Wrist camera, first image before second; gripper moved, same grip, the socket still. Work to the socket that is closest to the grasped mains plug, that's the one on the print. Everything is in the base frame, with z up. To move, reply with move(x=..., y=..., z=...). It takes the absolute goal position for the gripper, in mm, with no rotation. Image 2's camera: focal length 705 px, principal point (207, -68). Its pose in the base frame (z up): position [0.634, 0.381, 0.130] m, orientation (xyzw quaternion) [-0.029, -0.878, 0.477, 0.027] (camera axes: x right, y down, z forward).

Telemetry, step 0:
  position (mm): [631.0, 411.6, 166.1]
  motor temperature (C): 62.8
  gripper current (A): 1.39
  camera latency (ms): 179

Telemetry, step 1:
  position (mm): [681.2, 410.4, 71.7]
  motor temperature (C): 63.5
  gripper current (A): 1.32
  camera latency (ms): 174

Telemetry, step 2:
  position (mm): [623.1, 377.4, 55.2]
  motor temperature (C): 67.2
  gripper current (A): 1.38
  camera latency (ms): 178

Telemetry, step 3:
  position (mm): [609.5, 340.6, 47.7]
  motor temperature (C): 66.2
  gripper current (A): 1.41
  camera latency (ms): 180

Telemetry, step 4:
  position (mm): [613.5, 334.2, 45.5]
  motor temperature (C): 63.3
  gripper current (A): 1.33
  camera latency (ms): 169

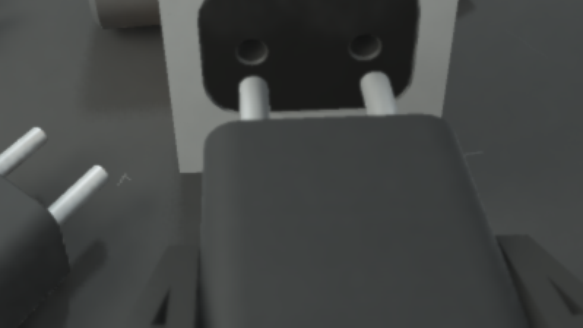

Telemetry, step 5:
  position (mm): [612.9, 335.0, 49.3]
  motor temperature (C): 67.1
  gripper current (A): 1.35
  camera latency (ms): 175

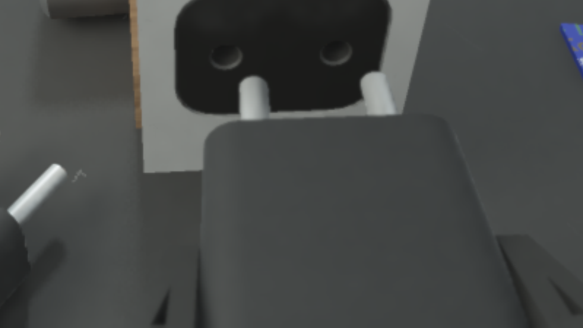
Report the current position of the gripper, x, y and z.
[612.9, 335.0, 49.3]

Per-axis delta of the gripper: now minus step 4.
[-0.6, 0.8, 3.8]
